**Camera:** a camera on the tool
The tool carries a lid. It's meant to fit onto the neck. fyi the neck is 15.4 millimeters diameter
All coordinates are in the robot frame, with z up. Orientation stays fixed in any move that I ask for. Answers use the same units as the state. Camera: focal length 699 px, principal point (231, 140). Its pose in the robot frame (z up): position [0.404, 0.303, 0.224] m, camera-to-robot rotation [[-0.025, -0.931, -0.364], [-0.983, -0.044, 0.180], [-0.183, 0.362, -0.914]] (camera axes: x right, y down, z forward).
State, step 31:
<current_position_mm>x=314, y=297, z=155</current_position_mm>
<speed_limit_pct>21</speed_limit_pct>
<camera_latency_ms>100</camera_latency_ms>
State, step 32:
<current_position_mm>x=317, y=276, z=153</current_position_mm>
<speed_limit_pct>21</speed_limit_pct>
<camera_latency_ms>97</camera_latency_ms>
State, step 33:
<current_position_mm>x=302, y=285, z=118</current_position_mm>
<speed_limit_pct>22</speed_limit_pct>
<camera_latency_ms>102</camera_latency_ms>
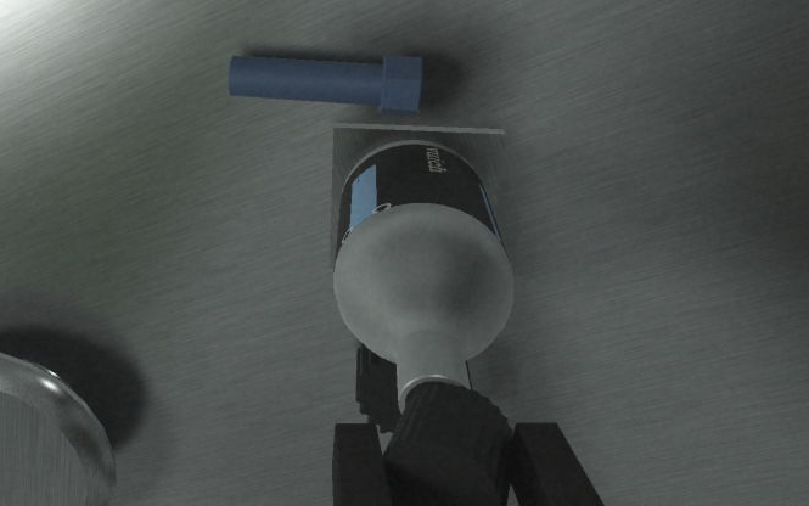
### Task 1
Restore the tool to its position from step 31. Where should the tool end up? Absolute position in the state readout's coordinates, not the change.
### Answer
x=314, y=297, z=155
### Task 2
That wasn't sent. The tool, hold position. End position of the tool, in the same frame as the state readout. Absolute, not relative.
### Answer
x=302, y=285, z=118
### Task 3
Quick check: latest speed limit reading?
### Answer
22%
